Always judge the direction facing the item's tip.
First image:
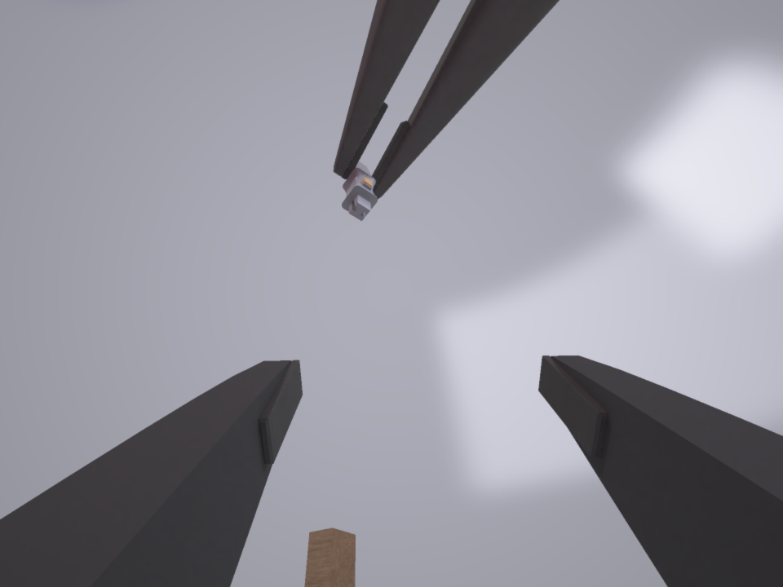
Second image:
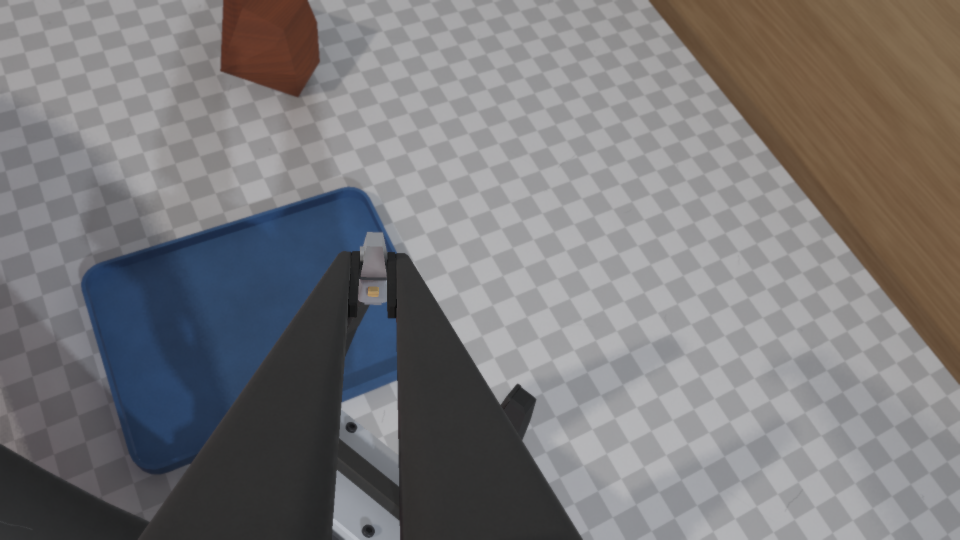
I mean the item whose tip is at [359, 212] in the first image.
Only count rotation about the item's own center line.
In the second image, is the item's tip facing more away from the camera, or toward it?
away

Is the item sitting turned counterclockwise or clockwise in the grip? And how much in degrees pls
0.0°
